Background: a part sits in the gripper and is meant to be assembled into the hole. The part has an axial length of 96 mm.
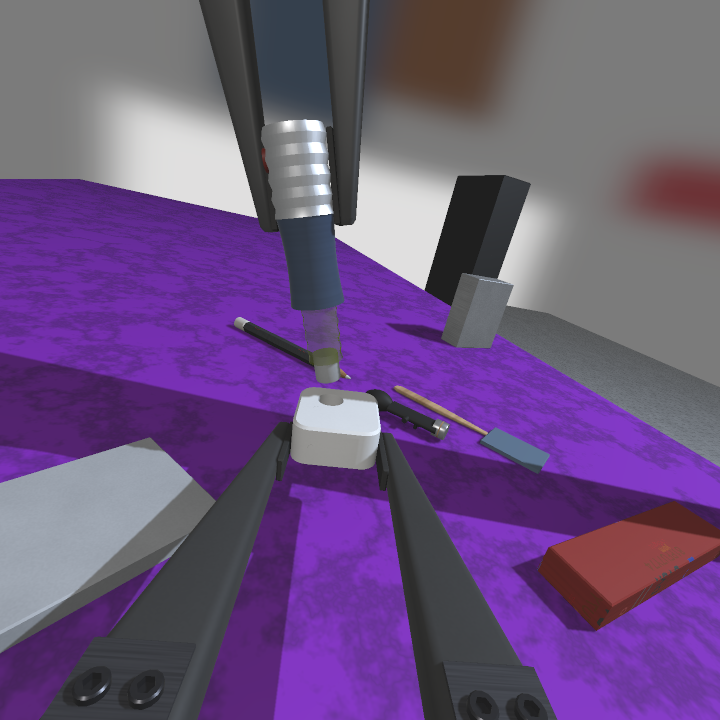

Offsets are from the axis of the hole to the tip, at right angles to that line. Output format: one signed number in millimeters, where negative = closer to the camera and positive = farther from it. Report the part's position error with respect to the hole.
5.4
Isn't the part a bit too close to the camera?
No
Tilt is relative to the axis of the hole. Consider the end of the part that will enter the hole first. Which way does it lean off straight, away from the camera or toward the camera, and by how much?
Away from the camera, 2°
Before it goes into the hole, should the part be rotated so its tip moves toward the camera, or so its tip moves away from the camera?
It should be rotated so its tip moves toward the camera.
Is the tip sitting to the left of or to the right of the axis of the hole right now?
left
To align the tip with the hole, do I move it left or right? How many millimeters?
1.9 mm right
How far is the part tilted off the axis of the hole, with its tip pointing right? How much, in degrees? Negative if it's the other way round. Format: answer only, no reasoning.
13
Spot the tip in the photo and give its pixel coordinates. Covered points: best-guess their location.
[328, 378]
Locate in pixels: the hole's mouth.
[330, 399]
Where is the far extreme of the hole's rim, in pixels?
[331, 394]
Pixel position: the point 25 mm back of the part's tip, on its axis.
[320, 323]
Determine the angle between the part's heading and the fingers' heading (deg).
8
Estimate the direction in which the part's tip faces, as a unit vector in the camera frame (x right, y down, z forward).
[0.10, 0.92, 0.38]
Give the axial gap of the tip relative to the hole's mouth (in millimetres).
7.7
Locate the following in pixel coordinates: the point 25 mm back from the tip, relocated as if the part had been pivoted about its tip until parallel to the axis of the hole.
[334, 323]
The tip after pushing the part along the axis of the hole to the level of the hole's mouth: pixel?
[326, 393]
